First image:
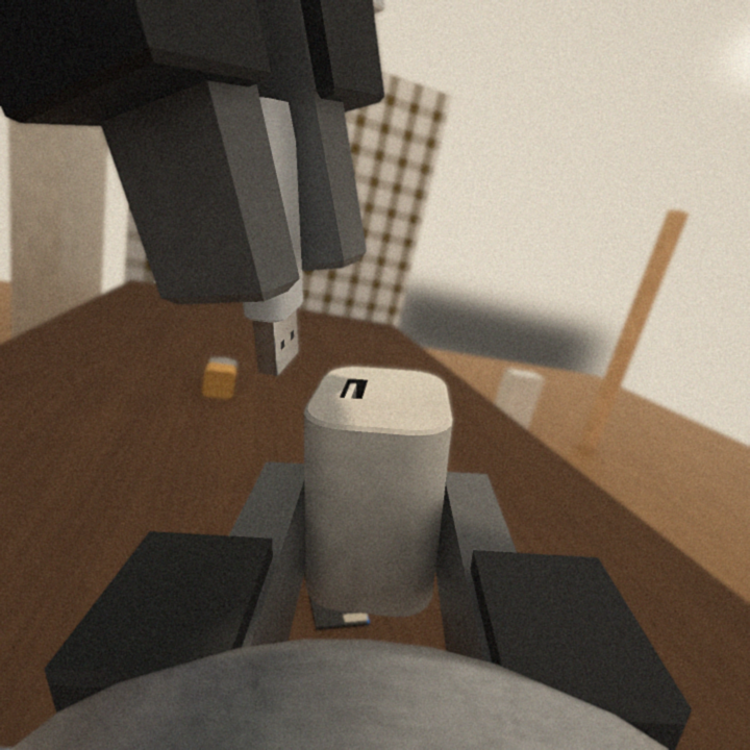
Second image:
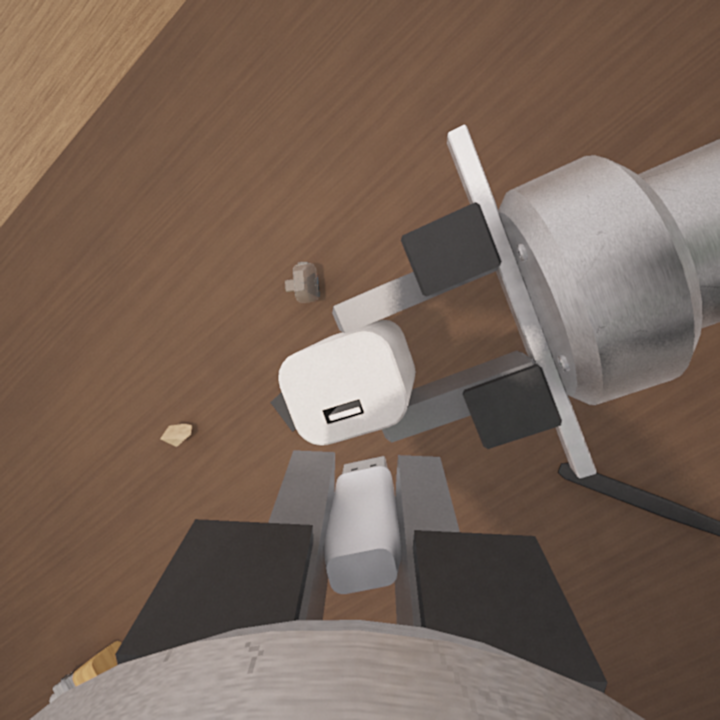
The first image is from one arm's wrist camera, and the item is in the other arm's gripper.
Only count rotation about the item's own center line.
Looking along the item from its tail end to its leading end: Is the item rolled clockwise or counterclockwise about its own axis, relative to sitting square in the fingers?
Counterclockwise

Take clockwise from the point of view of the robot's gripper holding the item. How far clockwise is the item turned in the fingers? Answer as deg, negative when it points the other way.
-15

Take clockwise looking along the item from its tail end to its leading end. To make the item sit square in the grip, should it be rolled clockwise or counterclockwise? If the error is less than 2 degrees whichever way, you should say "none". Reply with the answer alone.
Clockwise
